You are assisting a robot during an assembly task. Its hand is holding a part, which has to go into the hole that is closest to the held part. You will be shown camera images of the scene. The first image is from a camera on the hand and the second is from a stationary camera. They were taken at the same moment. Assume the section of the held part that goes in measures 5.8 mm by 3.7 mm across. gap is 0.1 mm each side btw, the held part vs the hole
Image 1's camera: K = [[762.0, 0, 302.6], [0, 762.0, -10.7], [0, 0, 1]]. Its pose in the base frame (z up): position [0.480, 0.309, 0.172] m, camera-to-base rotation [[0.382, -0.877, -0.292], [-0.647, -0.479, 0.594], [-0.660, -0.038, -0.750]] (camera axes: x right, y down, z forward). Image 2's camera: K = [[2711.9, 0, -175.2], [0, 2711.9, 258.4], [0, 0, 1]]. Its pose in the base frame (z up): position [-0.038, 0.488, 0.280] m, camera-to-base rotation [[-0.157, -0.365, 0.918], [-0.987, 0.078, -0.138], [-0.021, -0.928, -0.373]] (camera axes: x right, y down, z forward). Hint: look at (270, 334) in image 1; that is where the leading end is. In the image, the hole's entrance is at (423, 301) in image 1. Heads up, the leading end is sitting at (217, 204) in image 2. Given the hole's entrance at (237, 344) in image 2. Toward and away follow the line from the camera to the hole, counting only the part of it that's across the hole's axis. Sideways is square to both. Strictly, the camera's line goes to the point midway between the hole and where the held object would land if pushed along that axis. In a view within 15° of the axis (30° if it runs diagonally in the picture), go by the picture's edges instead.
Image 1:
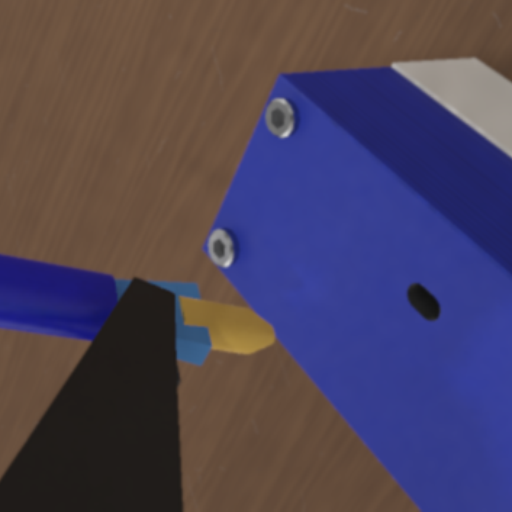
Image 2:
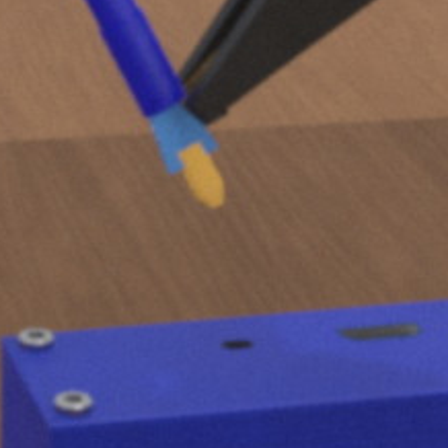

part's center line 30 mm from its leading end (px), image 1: (34, 295)
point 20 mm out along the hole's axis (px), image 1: (340, 343)
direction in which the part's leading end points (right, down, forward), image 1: [0.84, 0.33, 0.43]
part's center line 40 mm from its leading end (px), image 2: (119, 19)
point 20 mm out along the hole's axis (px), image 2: (241, 245)
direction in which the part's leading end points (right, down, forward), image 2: [0.48, 0.82, 0.30]
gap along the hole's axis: 29 mm
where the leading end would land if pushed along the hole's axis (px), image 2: (212, 346)
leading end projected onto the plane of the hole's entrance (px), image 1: (399, 278)
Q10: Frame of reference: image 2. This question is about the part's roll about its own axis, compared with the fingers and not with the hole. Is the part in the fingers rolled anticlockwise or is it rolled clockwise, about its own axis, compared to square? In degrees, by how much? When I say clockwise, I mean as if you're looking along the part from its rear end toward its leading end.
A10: anticlockwise, 1°
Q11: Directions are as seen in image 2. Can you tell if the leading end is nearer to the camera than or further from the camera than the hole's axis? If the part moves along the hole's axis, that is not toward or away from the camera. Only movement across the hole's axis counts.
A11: nearer
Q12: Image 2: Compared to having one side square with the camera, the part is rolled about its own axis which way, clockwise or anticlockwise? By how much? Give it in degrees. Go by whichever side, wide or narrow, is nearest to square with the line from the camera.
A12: Hard to tell from this view: somewhere between 15° clockwise and 15° anticlockwise. I'd look again from closer, or from another side.
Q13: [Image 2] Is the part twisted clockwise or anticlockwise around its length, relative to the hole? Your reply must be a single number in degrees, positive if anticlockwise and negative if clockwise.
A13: 1
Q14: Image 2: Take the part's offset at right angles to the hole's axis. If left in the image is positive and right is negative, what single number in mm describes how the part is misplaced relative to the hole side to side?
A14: +5 mm
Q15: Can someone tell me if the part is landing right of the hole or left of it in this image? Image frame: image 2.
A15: It's landing left of it.
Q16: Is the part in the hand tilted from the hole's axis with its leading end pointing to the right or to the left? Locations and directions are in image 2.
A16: right
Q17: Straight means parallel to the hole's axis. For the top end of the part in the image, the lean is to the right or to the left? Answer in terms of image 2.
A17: left
